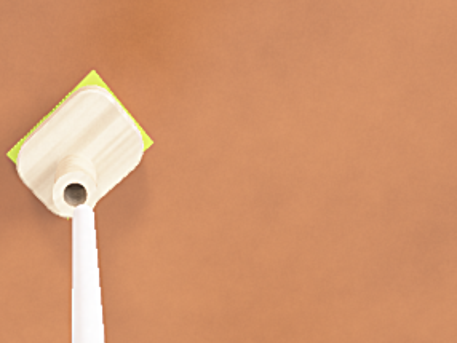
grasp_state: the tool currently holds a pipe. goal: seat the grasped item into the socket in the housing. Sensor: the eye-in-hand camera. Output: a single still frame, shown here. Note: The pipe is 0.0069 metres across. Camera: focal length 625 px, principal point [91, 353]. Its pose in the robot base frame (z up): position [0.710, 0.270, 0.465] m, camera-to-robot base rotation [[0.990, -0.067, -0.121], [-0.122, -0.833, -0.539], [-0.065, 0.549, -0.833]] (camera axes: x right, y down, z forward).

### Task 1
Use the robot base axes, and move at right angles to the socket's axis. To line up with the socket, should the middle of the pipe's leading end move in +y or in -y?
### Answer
+y
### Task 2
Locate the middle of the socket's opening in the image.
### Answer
[75, 194]
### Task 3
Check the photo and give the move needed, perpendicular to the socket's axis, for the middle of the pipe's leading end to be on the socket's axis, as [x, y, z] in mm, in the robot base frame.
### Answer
[-2.4, 3.9, 0.0]
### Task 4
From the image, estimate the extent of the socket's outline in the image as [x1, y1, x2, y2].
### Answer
[62, 182, 87, 207]
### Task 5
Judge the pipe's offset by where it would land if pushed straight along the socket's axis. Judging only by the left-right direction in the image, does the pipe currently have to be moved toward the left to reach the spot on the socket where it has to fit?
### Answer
Yes
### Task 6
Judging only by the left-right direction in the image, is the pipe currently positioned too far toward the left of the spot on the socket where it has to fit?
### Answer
No
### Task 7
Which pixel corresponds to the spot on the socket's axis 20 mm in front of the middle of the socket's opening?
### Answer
[74, 211]
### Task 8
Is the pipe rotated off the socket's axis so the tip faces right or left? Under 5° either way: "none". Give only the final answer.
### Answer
none
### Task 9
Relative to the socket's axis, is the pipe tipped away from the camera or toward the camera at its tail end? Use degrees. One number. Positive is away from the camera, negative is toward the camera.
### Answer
0
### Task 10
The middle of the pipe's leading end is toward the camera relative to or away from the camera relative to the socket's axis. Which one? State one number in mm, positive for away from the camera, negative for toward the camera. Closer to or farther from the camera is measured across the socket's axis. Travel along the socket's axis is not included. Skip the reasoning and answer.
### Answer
3.5
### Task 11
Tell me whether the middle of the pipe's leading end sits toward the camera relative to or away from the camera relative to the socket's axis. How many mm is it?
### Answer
3.5 mm away
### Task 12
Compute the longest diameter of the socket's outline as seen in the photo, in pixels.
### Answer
25
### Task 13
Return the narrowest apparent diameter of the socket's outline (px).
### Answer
24
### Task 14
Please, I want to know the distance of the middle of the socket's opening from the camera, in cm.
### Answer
22.7 cm
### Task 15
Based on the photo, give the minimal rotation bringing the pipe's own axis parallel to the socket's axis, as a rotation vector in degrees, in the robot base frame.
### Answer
[-1, -1, 0]
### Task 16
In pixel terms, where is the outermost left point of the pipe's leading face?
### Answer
[72, 214]
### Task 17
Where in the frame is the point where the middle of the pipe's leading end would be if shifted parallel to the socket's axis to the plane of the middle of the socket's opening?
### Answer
[83, 204]
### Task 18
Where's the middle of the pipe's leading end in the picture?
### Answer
[83, 214]
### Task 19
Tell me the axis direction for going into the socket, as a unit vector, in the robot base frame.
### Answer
[-0.08, -0.06, -0.99]
